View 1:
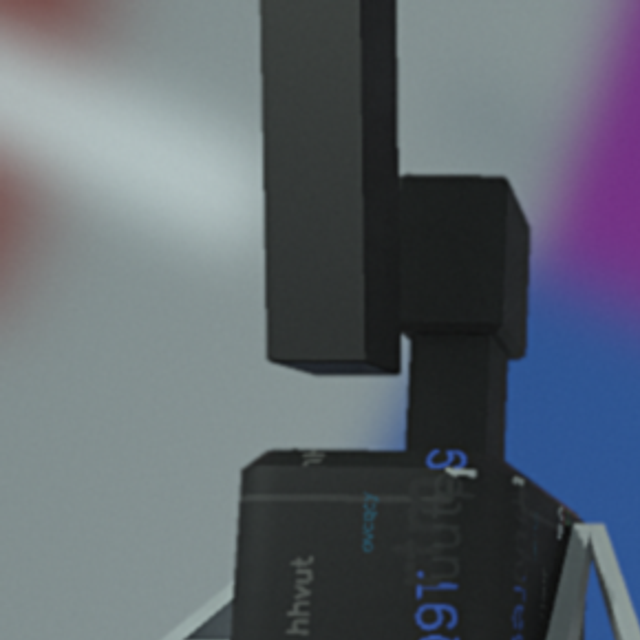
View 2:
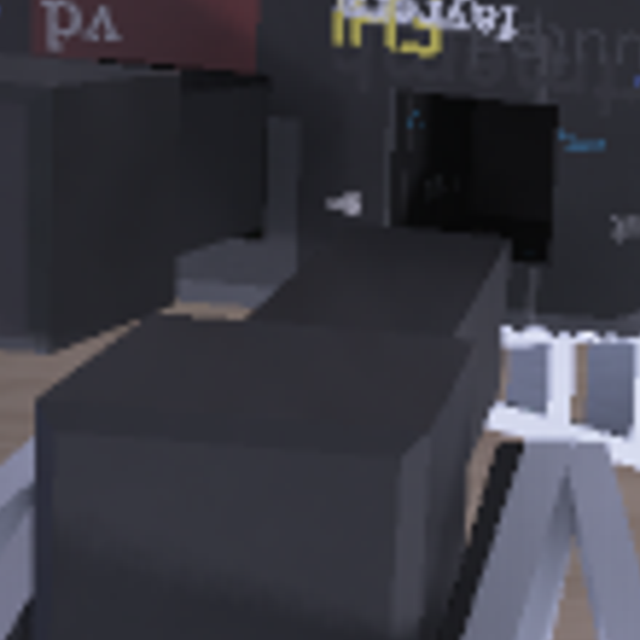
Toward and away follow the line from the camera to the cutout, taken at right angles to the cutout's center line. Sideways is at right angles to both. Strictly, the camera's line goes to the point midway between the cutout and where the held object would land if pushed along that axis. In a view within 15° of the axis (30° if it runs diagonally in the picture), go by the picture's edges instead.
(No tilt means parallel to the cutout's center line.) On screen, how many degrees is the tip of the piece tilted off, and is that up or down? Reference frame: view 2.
2°, up
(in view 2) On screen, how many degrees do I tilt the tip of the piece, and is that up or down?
2°, down
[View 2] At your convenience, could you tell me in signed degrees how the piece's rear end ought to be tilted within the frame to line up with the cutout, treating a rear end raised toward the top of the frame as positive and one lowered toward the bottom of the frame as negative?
+2°
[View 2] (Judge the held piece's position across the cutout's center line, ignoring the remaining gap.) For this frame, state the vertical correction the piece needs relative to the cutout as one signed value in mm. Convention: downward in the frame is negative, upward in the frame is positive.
+8 mm
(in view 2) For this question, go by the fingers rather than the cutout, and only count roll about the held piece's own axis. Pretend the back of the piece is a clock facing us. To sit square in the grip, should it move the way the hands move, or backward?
It should move backward, 5°.
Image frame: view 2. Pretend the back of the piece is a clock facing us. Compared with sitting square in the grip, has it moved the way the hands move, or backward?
It has moved the way the hands move, 5°.
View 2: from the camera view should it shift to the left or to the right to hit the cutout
to the right
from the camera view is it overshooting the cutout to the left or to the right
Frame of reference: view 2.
to the left
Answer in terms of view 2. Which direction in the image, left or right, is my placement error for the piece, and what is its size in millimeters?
Left, 1 mm
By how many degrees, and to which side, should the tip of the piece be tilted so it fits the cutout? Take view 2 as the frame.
7° to the right
